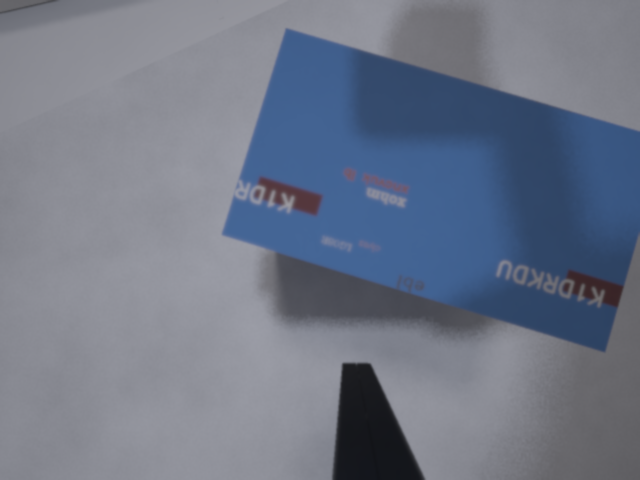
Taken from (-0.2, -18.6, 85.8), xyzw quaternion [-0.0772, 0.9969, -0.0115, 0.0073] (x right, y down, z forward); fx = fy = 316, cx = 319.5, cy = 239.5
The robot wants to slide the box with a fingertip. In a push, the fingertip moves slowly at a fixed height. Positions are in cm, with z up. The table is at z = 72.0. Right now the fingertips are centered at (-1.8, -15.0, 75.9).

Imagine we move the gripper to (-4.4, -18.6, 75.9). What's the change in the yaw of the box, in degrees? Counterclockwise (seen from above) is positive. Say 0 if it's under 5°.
16

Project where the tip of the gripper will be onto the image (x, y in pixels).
(456, 268)

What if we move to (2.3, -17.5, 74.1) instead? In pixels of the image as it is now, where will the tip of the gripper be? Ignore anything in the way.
(251, 266)

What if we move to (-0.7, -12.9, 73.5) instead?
(313, 396)

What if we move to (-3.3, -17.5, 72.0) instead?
(390, 284)

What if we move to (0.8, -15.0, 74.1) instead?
(281, 339)

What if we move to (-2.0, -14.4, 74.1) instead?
(354, 368)

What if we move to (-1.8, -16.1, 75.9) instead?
(360, 335)
